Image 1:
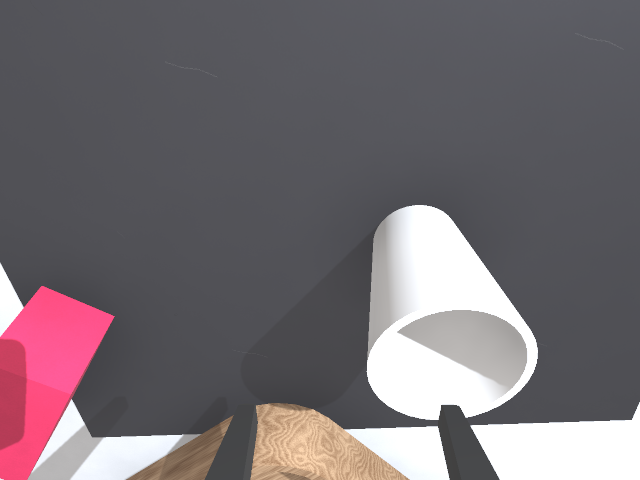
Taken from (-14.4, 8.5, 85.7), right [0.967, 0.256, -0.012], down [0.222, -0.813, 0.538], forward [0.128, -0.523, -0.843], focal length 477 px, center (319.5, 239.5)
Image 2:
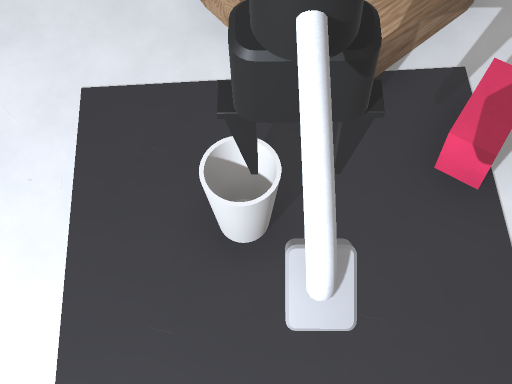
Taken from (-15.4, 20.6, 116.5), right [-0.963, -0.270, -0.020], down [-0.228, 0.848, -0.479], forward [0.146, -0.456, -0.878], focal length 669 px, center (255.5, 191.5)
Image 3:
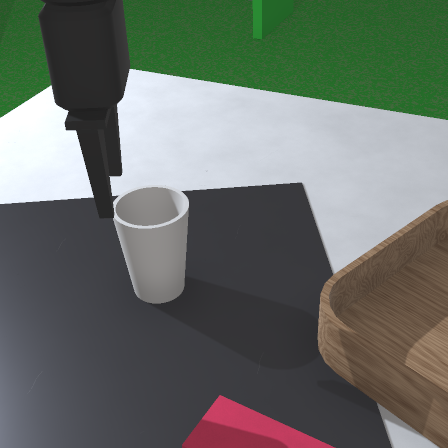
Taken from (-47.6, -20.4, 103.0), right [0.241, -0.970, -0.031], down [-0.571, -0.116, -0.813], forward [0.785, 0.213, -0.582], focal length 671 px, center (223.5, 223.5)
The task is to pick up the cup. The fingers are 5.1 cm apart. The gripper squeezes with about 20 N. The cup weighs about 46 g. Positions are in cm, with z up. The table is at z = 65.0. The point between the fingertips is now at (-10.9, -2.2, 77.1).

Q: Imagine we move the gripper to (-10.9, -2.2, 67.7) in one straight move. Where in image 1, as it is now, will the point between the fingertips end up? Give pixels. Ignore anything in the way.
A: (340, 235)

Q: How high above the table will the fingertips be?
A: 2.7 cm

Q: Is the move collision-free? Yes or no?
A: No

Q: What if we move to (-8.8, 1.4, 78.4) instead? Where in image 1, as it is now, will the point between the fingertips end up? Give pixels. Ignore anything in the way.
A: (490, 376)

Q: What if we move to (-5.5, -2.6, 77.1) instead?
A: (519, 452)

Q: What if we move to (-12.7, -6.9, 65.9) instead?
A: (282, 281)
